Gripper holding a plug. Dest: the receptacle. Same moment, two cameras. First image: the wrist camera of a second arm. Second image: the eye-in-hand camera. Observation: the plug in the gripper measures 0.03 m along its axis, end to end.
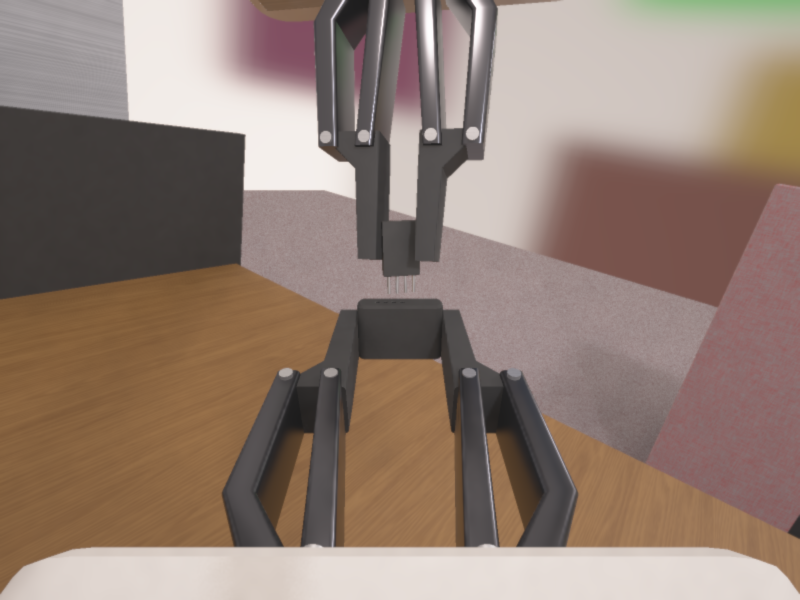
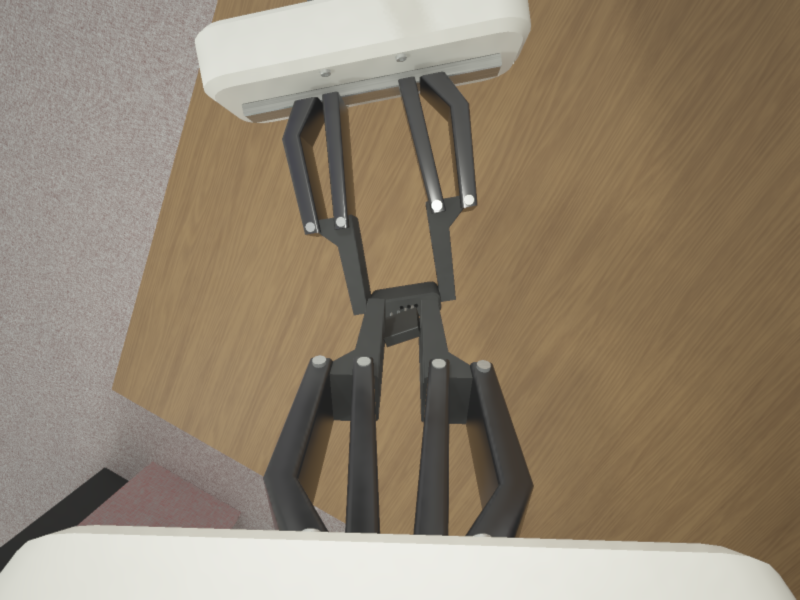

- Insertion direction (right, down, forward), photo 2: [0.04, -0.27, 0.96]
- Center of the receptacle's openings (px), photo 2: (412,306)
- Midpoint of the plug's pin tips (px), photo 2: (402,310)
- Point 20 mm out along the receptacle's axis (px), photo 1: (389,256)
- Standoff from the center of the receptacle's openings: 4.2 mm
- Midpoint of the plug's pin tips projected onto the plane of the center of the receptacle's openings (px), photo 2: (402,307)
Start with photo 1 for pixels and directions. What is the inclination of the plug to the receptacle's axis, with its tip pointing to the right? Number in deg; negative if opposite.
1.1
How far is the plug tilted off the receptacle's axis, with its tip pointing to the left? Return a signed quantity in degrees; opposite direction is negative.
-1.1
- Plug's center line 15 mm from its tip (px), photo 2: (402,323)
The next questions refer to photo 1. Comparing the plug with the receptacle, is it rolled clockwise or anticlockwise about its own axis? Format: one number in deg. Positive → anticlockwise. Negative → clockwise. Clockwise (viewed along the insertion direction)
10.6
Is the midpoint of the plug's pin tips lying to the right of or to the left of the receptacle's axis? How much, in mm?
4.9 mm right
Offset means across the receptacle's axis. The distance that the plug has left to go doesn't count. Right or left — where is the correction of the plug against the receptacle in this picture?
Left
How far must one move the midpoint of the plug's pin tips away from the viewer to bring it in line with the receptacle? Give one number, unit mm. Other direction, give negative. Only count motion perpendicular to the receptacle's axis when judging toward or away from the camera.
0.1
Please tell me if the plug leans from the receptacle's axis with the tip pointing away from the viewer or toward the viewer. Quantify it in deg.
5.0° toward
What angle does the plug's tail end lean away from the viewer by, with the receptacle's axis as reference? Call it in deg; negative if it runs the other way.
5.0
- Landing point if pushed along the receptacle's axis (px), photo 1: (401,302)
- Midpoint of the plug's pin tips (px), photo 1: (401,292)
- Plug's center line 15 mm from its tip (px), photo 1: (400,257)
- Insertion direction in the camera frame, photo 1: [0.00, 0.94, 0.35]
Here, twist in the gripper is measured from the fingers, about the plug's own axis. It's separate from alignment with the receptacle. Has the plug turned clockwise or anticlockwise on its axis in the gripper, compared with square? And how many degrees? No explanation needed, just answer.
21.8° anticlockwise
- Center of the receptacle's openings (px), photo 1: (389,302)
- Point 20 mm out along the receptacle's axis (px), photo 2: (412,319)
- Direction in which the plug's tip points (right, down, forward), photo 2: [0.00, -0.35, 0.94]
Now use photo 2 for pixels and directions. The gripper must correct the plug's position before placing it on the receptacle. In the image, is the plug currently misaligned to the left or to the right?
To the left
